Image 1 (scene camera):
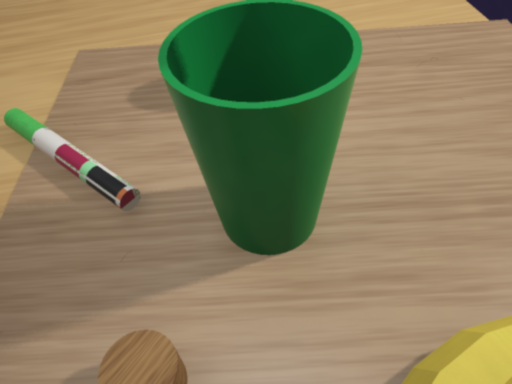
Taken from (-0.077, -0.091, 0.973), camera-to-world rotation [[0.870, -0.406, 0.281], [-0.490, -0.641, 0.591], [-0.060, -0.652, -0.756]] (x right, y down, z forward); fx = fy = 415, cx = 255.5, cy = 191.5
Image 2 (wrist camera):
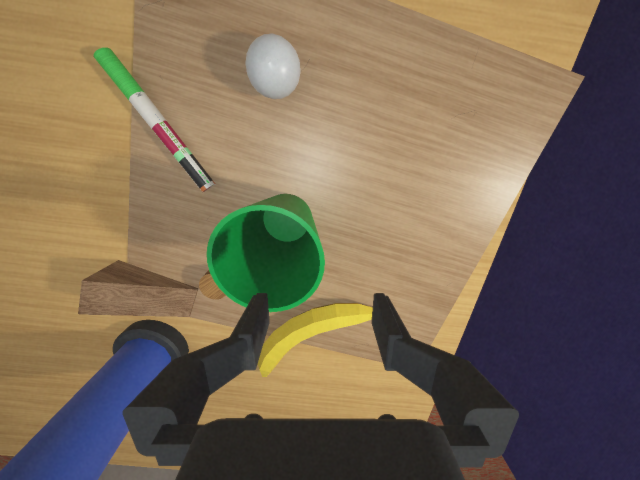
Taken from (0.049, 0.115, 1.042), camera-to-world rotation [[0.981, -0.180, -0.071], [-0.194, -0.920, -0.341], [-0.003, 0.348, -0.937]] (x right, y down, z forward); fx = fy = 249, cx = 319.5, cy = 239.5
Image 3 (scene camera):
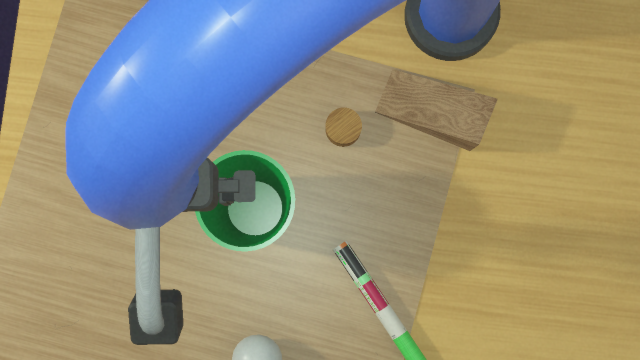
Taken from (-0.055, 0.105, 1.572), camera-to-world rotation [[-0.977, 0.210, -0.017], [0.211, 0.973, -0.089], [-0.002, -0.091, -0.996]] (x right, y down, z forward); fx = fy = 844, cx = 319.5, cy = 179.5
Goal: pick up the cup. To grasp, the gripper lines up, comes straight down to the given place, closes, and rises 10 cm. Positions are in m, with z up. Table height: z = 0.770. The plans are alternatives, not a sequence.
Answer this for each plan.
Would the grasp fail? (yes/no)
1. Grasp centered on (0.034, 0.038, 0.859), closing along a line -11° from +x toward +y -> no
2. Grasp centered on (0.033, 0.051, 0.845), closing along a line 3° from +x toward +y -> no
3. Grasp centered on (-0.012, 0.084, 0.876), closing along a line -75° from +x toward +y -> no
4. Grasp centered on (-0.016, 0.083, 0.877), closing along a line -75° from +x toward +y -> no
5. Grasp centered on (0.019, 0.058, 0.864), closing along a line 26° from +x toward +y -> no
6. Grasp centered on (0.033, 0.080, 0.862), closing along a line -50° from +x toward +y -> yes
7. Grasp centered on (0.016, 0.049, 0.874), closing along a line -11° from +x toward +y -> no
